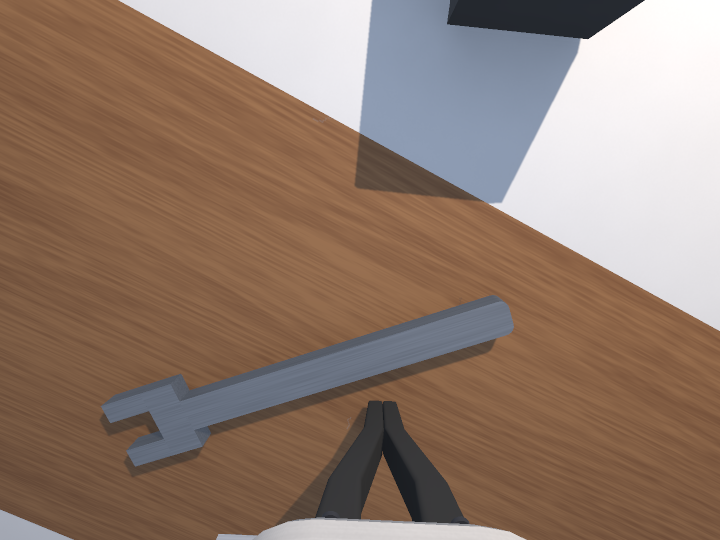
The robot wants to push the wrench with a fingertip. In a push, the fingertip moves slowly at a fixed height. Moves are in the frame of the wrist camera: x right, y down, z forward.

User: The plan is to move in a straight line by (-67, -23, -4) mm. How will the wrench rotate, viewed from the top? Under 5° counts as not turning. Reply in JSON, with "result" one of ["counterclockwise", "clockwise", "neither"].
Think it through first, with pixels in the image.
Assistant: The push goes from (381, 414) to (238, 367).
In the image, it goes mostly left.
The center of mass is at (287, 380).
The push's line passes through the center of mass.
Pushing left, through the center of mass, slides it with almost no turn.
Answer: {"result": "neither"}
